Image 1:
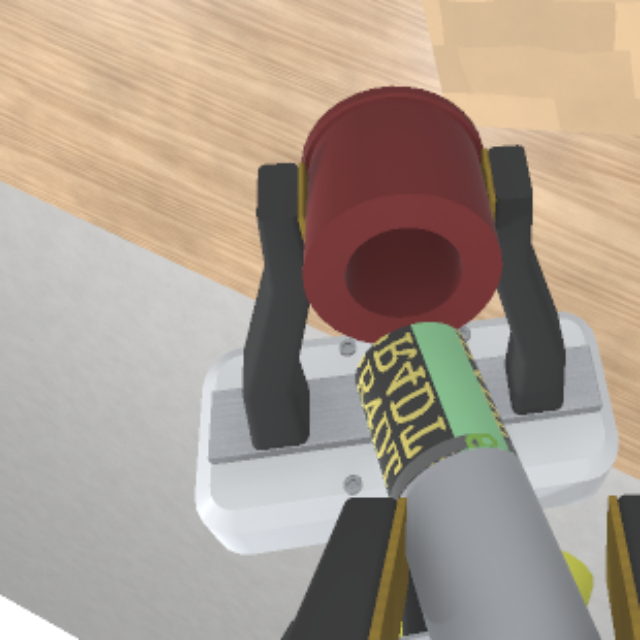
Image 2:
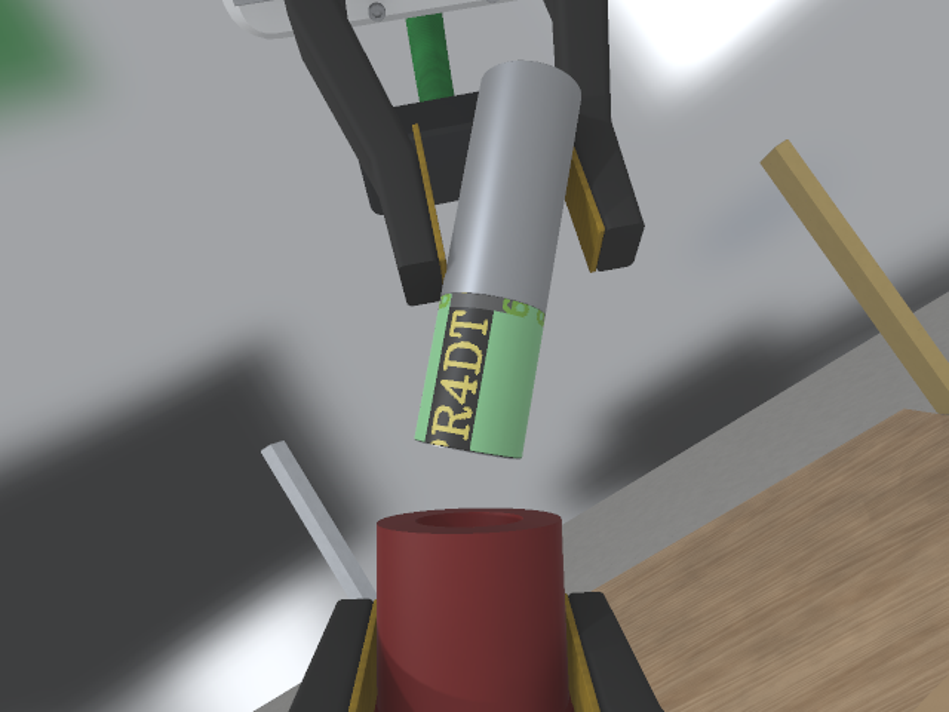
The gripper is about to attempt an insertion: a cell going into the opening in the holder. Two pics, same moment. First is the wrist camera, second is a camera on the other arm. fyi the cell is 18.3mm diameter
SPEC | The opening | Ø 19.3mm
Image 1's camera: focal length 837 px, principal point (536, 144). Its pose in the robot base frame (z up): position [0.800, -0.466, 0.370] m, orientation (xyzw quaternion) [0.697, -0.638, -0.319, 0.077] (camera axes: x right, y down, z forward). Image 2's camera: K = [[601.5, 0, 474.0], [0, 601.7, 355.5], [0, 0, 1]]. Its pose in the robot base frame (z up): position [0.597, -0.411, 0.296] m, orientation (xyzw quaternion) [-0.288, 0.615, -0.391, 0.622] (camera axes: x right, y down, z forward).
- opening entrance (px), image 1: (404, 274)
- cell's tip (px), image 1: (412, 364)
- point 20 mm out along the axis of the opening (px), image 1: (413, 364)
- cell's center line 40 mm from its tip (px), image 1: (500, 600)
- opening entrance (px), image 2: (469, 518)
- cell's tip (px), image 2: (467, 450)
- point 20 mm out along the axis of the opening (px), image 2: (466, 406)
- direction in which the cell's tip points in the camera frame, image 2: [-0.17, 0.98, -0.12]
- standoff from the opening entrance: 12 mm
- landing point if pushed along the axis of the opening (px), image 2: (469, 525)
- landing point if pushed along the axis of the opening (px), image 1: (407, 310)
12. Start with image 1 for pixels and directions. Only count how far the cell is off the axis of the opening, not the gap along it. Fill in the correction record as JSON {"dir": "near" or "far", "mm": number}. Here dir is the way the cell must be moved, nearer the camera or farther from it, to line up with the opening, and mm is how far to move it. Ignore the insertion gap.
{"dir": "near", "mm": 8}
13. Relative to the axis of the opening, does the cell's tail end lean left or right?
right
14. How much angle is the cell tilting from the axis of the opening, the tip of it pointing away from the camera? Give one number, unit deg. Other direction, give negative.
-1
